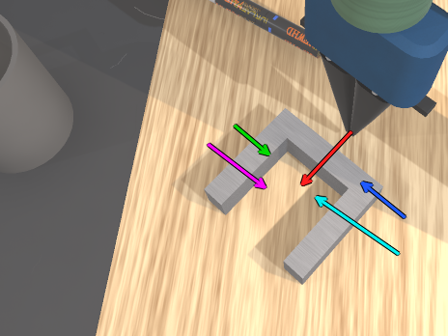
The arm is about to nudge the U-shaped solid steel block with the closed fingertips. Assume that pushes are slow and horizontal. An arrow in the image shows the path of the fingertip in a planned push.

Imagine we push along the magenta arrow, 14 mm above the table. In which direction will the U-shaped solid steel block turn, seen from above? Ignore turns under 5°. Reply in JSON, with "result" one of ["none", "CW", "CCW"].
{"result": "CCW"}
